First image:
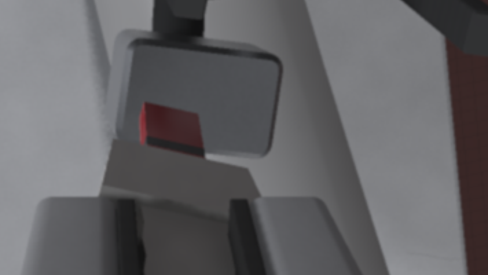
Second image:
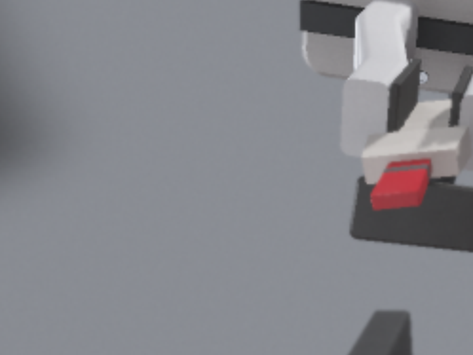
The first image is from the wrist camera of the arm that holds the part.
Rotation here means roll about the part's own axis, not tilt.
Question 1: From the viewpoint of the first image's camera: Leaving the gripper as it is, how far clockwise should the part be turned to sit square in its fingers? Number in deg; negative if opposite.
-13
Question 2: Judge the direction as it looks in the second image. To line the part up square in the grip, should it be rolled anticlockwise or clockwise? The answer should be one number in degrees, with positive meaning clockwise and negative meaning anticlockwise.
13
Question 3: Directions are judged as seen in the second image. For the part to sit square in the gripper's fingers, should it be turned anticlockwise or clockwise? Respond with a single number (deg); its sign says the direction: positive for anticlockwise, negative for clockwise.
-13
